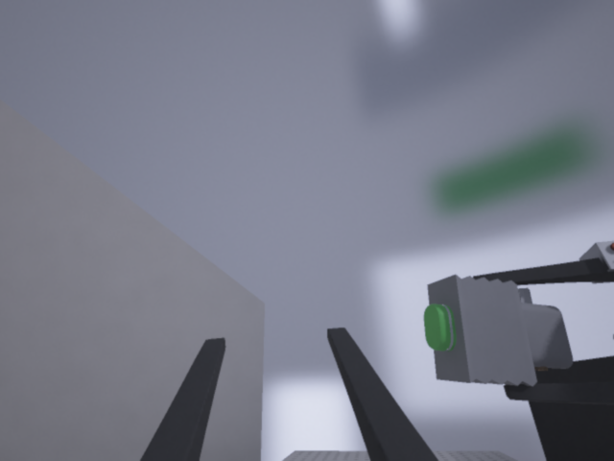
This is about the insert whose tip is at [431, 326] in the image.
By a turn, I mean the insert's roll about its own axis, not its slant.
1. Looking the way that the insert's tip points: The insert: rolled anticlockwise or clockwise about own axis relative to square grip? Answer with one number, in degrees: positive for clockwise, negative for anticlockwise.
-11.7
